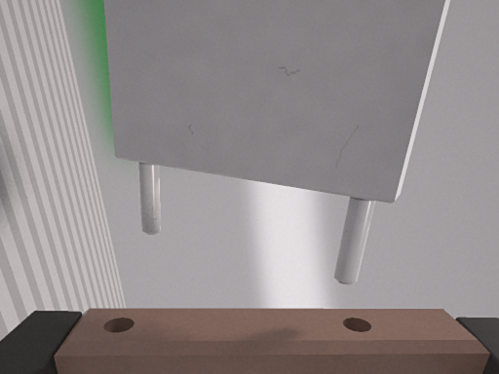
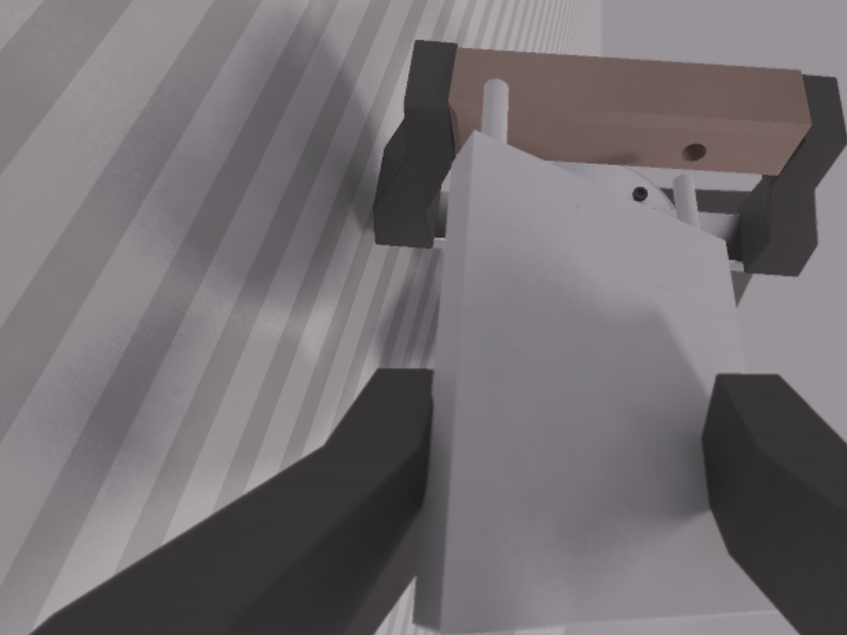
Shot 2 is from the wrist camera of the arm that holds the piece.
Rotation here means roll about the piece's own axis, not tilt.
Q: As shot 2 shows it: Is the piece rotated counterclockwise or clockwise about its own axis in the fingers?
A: clockwise
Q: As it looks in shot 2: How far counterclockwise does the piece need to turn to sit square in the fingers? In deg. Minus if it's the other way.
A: 30
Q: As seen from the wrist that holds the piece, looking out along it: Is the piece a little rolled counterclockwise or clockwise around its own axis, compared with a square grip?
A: clockwise
